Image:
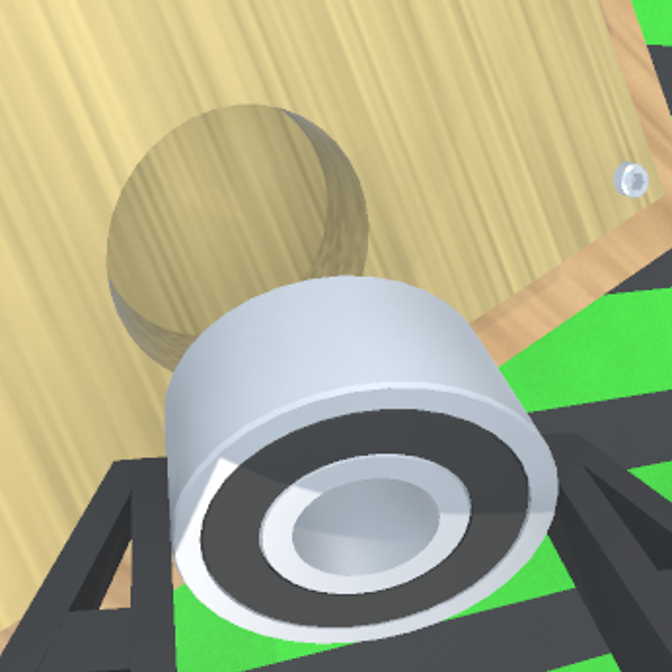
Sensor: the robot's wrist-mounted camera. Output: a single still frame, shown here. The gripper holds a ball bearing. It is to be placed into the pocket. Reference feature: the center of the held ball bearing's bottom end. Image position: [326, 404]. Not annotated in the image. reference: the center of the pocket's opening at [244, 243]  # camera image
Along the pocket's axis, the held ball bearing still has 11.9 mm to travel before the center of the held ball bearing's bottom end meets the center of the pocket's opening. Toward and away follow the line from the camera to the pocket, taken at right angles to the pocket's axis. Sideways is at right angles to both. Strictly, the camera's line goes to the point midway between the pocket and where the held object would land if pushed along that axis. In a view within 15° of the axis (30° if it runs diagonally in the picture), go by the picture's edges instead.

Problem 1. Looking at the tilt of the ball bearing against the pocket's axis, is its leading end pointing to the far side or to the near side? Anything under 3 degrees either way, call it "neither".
near side
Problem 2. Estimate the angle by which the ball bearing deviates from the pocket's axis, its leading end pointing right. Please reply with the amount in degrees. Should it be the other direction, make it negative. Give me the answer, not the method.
20
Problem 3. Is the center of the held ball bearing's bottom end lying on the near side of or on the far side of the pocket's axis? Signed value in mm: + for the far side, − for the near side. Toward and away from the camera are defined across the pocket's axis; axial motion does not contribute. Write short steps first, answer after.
Leading end at [326, 404], pocket at [244, 243]
Gap along the axis ≈ 11.9 mm
Pushed straight in, it lands at [278, 338]
Its miss has a component of 92.2 px to the far side
Scale that way ≈ 7.56 px/mm
Offset = 92.2 / 7.56 = 12.2 mm
Final answer: 12.2
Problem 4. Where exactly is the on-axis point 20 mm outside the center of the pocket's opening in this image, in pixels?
[327, 336]
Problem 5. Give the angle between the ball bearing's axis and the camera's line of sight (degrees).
56 degrees
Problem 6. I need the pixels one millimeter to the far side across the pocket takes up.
7.7
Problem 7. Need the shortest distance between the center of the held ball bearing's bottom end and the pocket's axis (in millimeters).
12.8 mm
